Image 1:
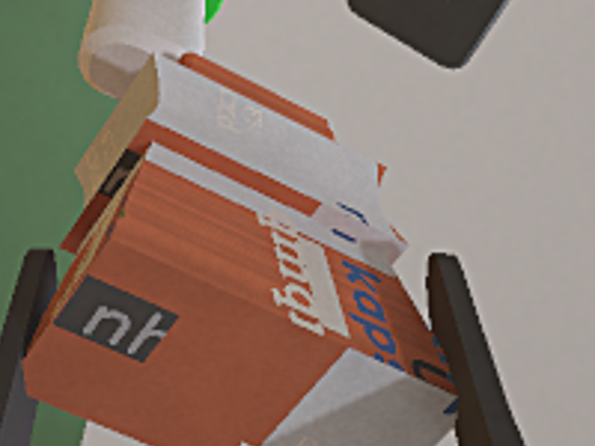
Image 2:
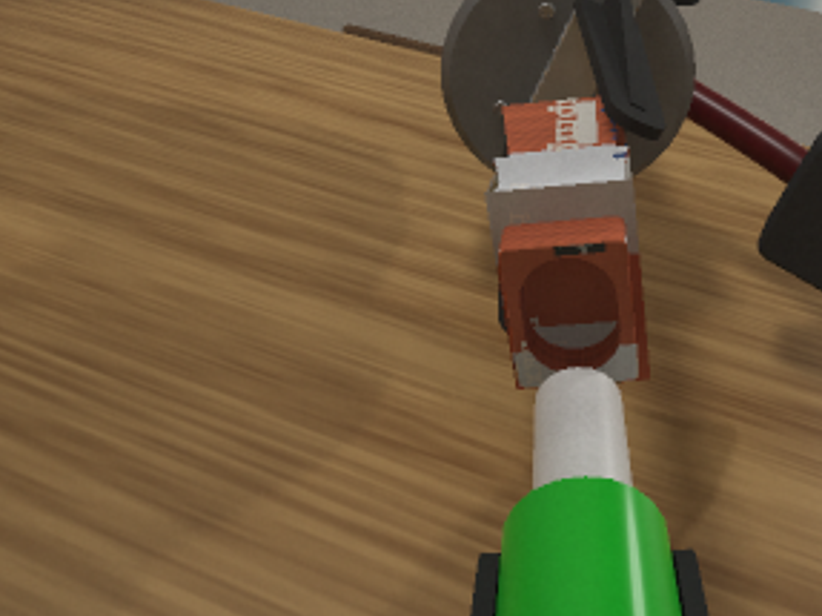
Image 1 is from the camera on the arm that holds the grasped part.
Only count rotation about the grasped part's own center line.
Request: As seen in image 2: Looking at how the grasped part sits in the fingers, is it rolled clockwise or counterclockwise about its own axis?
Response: counterclockwise
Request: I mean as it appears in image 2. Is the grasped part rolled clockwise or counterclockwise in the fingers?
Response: counterclockwise
